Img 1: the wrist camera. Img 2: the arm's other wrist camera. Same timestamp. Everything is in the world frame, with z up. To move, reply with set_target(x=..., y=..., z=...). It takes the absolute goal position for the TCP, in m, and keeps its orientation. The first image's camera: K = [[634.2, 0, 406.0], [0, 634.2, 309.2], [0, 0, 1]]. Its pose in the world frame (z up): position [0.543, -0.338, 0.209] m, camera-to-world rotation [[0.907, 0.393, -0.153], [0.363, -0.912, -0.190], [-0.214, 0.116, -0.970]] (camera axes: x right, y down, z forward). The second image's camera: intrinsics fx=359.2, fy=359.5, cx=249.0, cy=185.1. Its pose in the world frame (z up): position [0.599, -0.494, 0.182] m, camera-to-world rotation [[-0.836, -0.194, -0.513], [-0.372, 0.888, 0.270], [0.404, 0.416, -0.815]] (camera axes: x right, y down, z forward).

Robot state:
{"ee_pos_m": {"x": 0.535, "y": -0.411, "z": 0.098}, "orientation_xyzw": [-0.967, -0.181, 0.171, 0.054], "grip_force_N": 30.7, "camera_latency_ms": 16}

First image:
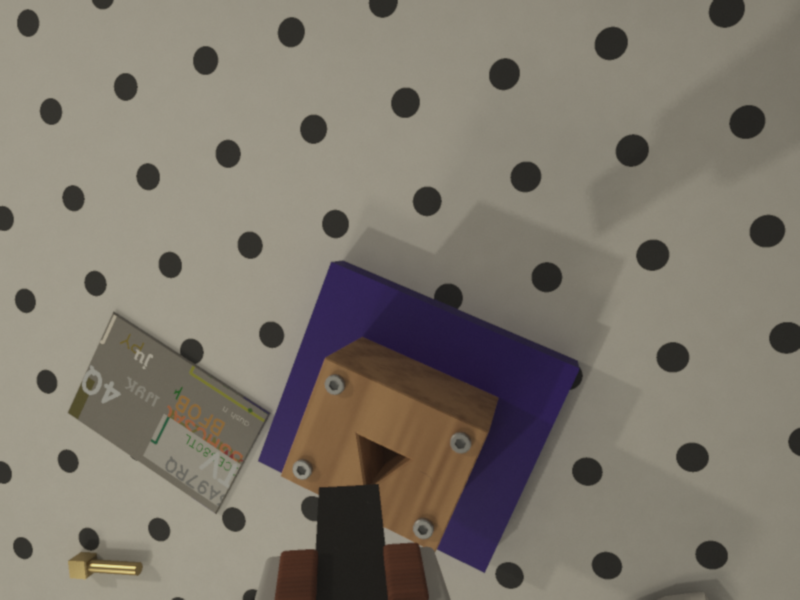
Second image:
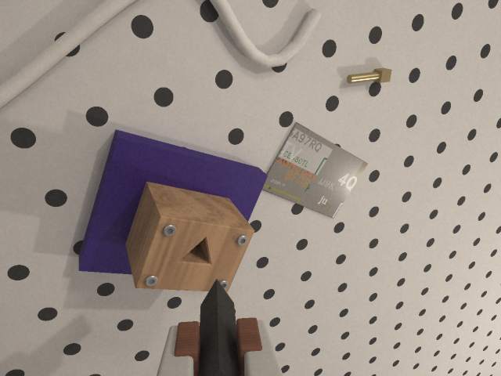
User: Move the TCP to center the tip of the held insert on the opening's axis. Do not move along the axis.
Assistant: set_target(x=0.535, y=-0.412, z=0.098)
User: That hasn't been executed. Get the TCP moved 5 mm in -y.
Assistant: set_target(x=0.535, y=-0.416, z=0.098)
